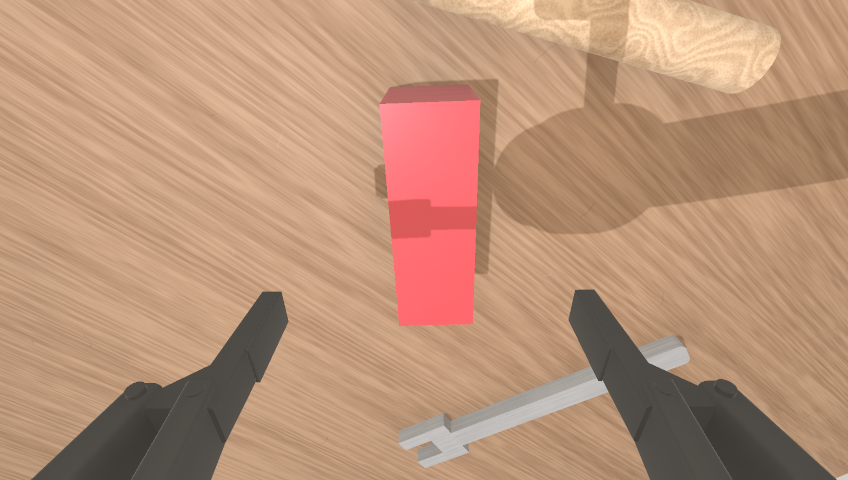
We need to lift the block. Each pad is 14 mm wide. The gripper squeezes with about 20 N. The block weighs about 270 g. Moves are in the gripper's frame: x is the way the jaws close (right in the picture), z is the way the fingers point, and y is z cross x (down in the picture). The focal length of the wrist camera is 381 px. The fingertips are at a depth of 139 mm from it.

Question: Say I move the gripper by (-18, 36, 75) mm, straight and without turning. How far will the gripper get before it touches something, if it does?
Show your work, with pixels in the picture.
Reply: Path of the gripper's tip: (427, 305) to (397, 272)
Height above the table: 119 mm to 43 mm
Nothing is in the way.
Answer: All the way
